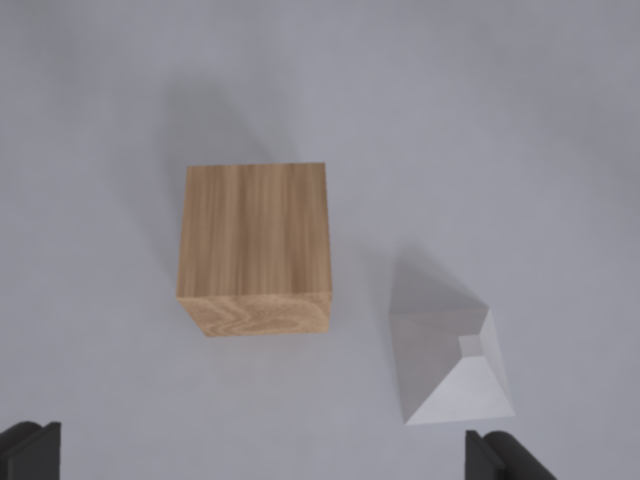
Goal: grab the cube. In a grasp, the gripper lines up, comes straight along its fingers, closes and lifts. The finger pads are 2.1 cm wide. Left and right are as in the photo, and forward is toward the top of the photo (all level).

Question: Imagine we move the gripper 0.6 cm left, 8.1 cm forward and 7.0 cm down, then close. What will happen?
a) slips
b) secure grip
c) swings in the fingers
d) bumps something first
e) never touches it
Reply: b
